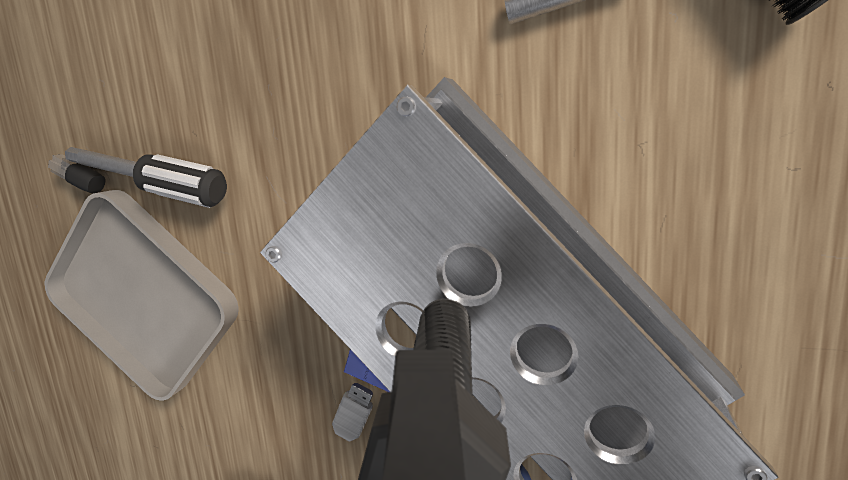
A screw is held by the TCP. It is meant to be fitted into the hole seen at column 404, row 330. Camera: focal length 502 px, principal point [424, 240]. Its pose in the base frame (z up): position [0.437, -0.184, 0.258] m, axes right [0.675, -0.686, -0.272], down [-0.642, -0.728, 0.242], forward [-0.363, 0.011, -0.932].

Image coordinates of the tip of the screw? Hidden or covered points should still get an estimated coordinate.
[445, 321]
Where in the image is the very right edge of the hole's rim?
[429, 333]
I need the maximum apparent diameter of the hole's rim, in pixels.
52 px
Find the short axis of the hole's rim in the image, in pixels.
45 px
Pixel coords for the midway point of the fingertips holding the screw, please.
[424, 434]
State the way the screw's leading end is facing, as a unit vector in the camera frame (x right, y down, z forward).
[0.08, -0.25, 0.97]
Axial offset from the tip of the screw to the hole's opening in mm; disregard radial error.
5 mm
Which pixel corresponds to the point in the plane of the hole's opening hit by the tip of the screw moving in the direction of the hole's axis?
[448, 315]
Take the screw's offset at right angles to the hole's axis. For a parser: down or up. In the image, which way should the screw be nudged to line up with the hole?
down
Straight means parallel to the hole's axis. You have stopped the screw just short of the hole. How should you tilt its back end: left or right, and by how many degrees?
Left, 11°
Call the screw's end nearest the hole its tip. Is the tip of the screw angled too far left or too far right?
Too far left
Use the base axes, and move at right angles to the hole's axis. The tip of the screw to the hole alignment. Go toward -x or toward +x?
-x
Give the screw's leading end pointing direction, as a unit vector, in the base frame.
[-0.14, 0.14, -0.98]
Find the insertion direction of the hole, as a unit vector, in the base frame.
[0.00, 0.00, -1.00]
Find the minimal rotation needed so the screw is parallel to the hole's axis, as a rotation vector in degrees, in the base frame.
[-8, -8, 0]
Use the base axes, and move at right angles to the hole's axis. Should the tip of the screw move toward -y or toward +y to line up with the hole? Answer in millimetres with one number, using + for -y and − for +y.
-7
